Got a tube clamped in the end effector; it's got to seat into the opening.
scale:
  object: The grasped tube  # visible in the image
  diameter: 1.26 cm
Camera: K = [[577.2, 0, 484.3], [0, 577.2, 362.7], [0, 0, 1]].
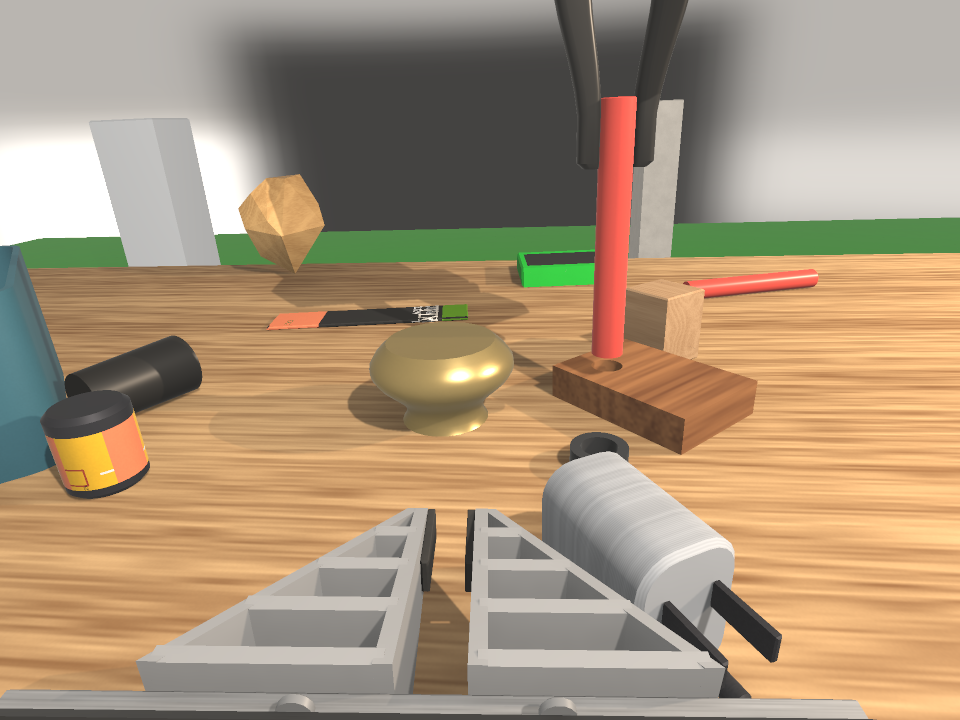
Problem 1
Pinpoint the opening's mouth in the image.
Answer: [606, 365]
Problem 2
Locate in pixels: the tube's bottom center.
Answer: [606, 352]
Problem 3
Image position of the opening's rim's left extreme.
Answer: [591, 364]
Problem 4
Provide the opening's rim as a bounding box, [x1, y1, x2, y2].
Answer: [591, 359, 622, 371]
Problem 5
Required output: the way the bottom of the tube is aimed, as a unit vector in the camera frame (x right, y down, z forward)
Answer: [0.04, 0.92, 0.38]
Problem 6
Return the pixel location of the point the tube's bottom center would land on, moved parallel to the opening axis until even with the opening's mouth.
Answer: [605, 375]
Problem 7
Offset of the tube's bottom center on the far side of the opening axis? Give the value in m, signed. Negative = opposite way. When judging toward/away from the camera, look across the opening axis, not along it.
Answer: -0.011
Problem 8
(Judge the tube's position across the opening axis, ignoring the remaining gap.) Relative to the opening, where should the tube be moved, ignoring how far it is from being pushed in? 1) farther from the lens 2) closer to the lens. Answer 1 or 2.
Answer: 1
